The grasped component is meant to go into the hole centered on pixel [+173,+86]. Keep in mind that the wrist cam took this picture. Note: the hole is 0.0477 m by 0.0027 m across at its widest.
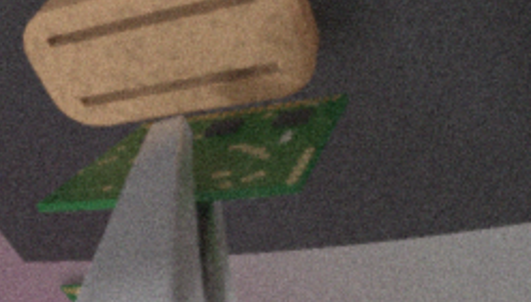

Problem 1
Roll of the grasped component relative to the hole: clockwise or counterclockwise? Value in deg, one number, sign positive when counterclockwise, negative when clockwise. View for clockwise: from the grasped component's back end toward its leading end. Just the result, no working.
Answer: 0
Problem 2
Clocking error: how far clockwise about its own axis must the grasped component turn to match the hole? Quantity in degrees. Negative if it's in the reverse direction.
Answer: 0
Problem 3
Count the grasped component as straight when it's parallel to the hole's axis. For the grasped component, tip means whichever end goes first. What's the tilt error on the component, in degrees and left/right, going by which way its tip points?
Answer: 14° right
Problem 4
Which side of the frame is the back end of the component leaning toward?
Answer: Left
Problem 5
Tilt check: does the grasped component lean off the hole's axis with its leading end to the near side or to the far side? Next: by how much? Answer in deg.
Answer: Far side, 17 deg
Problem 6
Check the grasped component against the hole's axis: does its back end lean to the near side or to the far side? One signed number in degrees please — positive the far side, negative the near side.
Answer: -17
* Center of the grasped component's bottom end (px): (240, 112)
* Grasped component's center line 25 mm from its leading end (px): (197, 157)
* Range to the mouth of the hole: 13.8 cm
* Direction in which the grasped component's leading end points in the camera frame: [0.36, -0.26, 0.90]
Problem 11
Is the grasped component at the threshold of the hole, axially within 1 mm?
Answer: Yes
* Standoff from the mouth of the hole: 0.9 mm
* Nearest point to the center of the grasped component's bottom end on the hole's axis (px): (172, 89)
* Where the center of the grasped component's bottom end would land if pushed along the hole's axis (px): (241, 109)
